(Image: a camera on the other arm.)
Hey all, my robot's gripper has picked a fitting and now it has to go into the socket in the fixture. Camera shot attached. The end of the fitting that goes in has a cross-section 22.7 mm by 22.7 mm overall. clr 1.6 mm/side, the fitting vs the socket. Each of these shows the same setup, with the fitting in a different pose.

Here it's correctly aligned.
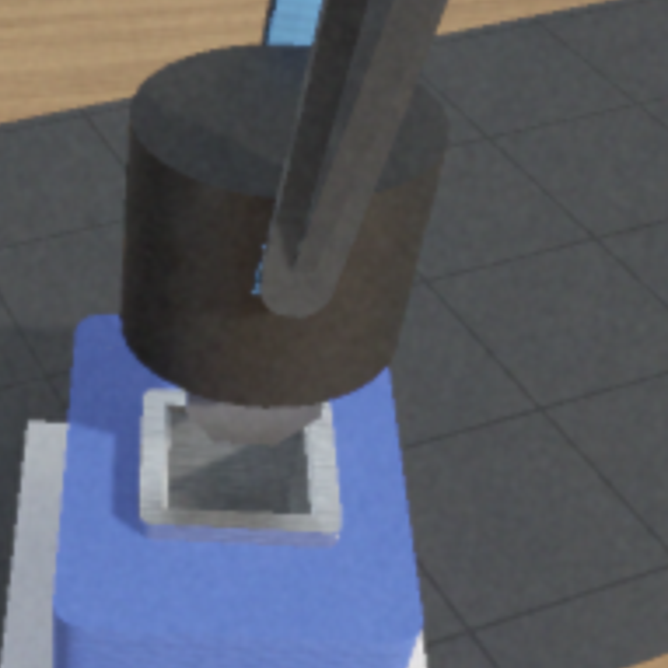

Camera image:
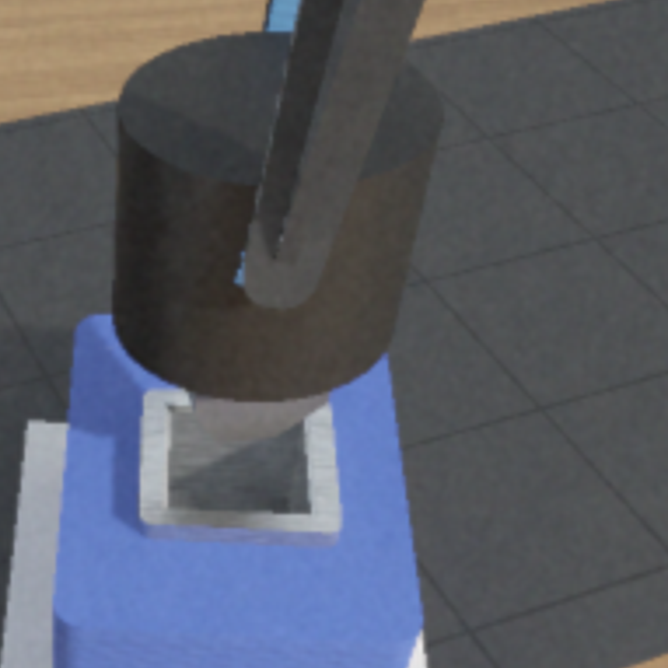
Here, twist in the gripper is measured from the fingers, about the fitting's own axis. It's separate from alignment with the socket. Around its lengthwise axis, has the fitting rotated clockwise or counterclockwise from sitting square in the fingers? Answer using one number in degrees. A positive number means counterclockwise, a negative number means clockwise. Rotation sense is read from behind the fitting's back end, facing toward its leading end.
15

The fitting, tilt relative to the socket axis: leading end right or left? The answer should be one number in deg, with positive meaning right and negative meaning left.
1
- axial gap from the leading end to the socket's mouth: 11.4 mm

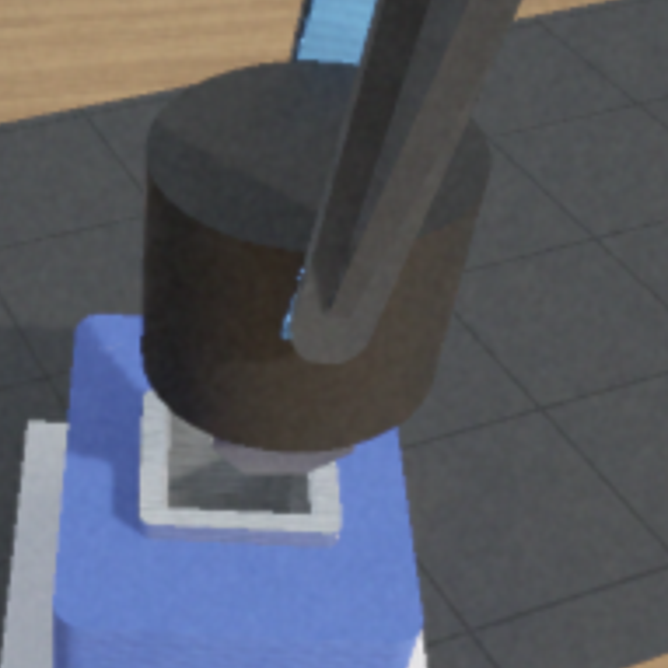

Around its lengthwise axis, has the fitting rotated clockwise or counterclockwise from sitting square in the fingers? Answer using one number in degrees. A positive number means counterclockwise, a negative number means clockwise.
0

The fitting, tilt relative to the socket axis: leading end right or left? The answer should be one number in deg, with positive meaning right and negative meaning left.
1
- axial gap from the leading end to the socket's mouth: 13.0 mm

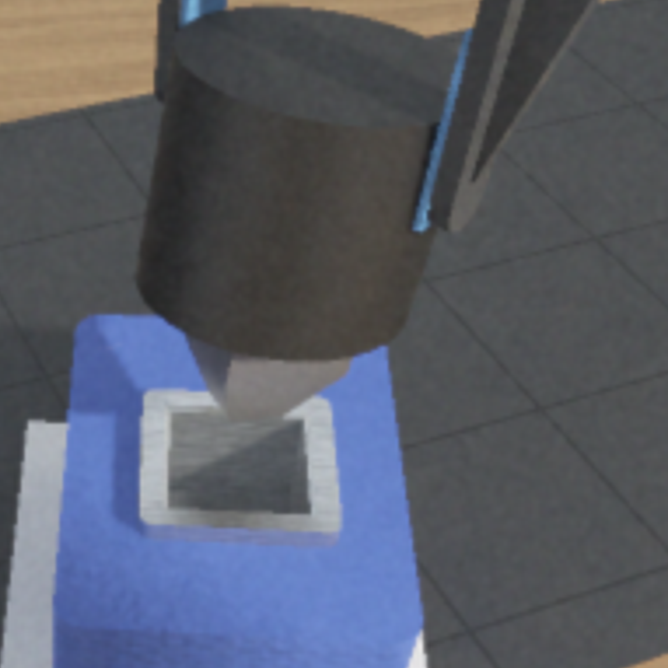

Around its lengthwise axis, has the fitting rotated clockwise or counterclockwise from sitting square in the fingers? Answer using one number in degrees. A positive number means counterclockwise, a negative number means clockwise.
-31

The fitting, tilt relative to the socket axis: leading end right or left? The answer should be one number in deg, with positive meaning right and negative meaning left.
-5
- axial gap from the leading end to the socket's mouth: 14.2 mm

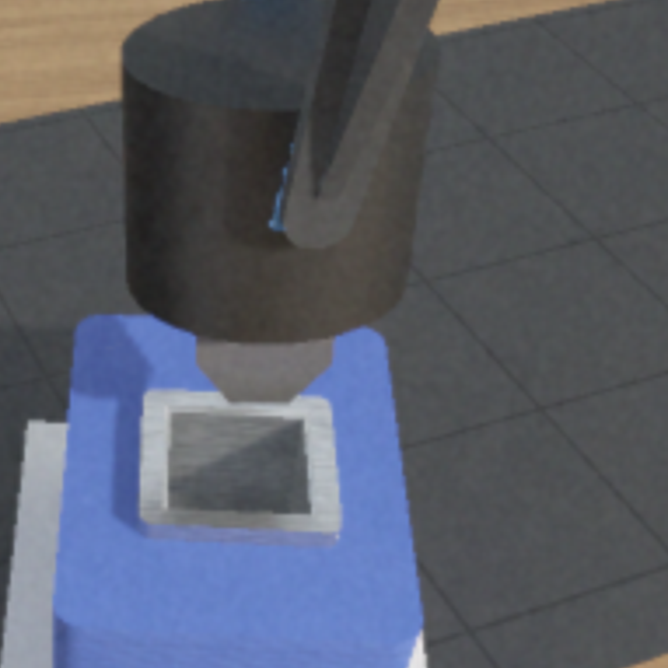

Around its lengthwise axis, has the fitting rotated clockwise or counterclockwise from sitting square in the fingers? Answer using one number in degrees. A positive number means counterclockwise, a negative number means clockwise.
-9

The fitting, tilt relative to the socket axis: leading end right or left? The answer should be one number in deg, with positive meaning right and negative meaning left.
5
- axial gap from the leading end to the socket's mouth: 14.1 mm

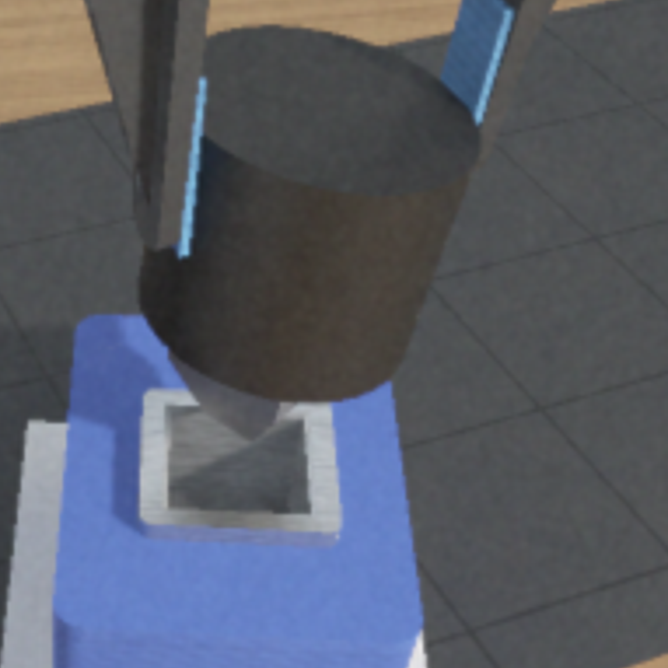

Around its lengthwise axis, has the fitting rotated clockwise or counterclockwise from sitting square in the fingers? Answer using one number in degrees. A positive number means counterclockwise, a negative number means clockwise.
29

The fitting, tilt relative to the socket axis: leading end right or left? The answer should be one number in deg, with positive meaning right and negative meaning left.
-5
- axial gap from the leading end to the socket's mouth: 10.6 mm
